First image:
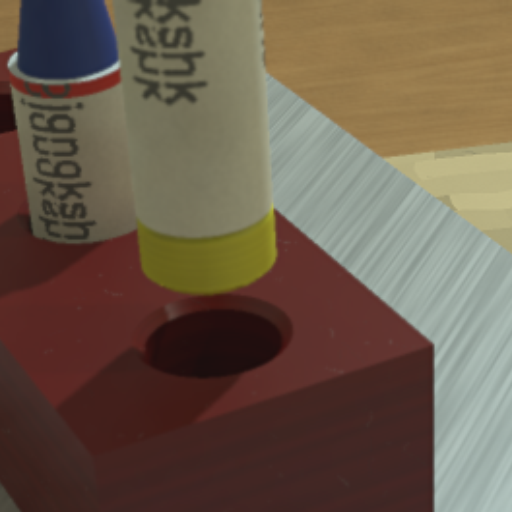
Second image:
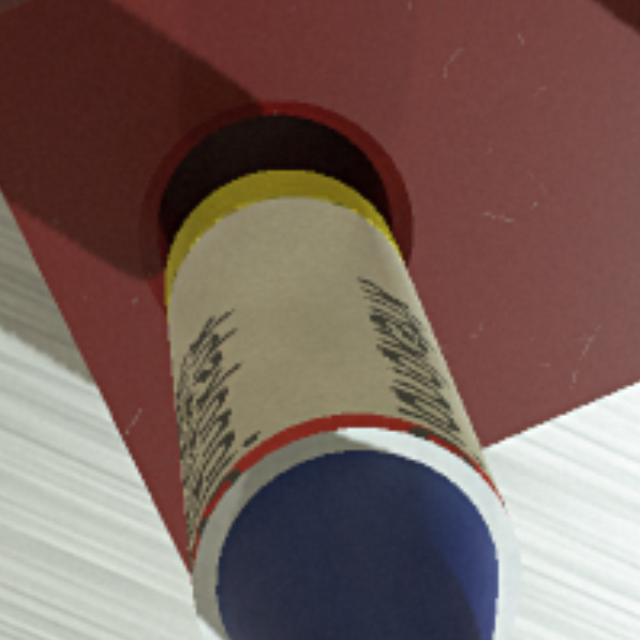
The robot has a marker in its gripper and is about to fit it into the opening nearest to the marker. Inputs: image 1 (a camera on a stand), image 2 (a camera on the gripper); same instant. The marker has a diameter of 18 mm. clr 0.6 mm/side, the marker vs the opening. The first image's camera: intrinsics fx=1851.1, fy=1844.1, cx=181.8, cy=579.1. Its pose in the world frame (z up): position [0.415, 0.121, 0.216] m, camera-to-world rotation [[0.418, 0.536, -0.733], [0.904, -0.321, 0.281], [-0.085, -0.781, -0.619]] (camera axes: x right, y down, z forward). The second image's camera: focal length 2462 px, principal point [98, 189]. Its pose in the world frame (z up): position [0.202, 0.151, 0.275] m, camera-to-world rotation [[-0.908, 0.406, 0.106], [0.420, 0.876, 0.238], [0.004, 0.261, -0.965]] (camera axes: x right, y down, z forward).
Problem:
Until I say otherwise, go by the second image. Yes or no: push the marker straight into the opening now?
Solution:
Yes. It's lined up and straight, so guide it straight in.
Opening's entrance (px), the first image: [212, 334]
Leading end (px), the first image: [209, 264]
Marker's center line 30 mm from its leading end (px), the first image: [191, 50]
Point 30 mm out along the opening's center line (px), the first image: [194, 132]
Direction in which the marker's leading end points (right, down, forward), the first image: [0.08, 0.78, 0.62]
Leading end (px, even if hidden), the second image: [282, 280]
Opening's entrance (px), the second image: [275, 234]
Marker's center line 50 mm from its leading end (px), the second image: [347, 542]
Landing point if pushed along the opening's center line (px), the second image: [272, 239]
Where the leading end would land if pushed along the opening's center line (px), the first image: [215, 335]
